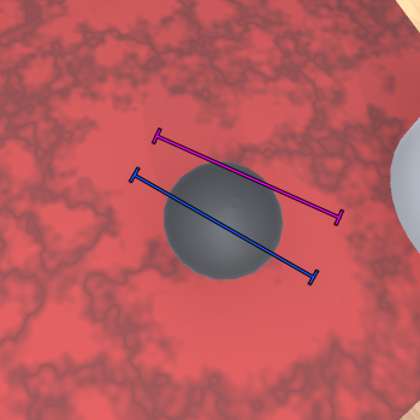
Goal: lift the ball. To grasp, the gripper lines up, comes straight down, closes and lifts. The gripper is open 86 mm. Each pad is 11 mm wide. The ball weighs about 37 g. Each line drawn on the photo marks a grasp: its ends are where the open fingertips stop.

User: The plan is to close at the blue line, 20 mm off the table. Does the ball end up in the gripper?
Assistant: Yes
